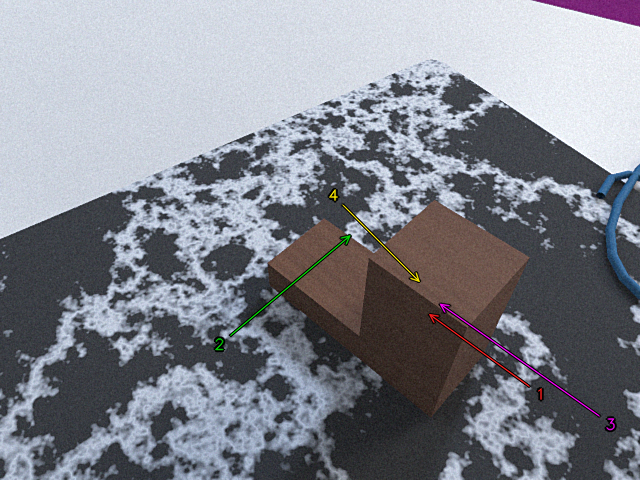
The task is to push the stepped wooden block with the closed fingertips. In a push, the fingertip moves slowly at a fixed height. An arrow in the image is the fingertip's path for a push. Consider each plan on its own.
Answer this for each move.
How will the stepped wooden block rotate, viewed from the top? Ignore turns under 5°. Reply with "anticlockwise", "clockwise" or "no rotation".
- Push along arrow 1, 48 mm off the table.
clockwise
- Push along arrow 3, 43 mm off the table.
no rotation
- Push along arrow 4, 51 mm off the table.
no rotation
